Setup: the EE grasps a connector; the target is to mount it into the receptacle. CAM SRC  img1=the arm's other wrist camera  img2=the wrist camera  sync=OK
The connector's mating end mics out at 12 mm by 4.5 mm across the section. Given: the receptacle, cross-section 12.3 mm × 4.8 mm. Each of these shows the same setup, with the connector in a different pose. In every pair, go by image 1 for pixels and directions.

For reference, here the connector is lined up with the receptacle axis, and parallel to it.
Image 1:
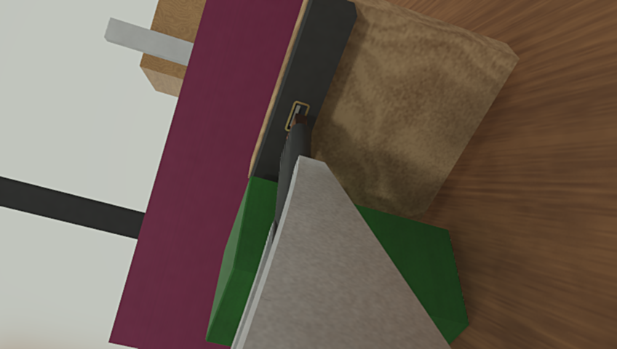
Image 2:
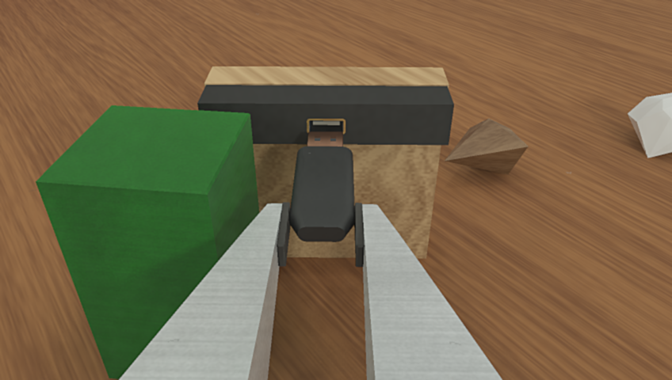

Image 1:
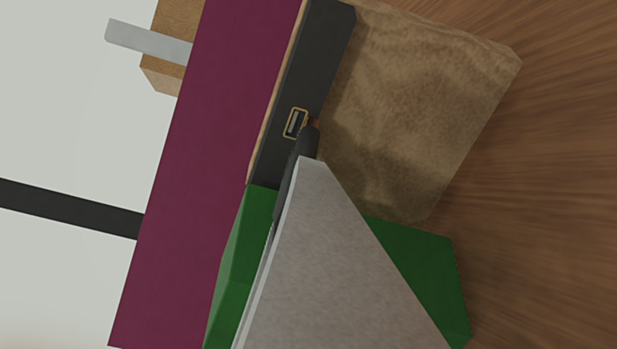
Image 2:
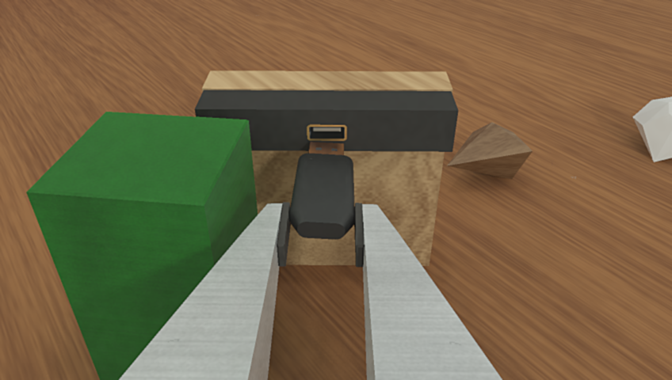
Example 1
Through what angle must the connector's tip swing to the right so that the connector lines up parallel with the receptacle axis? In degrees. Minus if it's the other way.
-6

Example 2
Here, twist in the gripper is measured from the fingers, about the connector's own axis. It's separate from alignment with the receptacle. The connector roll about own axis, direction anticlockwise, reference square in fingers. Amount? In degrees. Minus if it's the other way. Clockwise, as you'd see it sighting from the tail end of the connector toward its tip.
-3

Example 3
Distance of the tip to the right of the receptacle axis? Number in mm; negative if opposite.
+4.9

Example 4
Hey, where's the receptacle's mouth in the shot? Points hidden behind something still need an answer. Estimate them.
(295, 123)

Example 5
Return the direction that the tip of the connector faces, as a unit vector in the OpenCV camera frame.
[0.12, -0.55, 0.83]

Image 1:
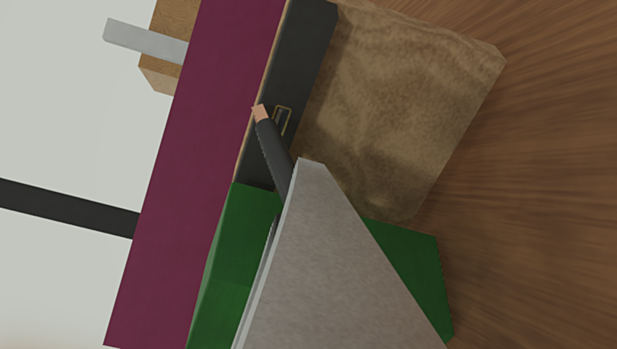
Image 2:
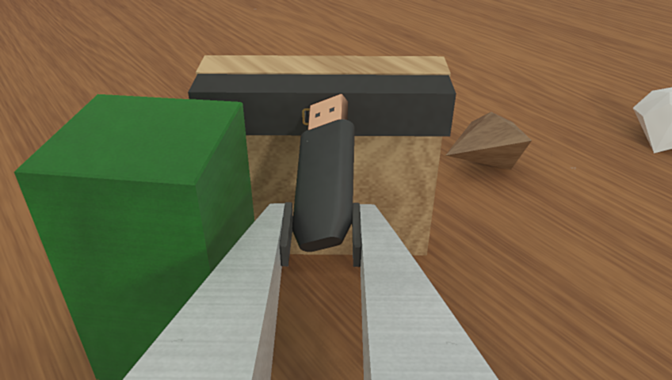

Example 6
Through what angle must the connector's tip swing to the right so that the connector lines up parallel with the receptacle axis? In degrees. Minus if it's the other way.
+20

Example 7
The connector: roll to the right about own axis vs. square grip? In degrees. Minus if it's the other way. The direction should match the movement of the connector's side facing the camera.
-30

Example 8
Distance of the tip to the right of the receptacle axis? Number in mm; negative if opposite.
-7.0

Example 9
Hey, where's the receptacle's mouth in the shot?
(279, 121)

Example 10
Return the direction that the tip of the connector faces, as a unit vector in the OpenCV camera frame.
[-0.30, -0.66, 0.69]
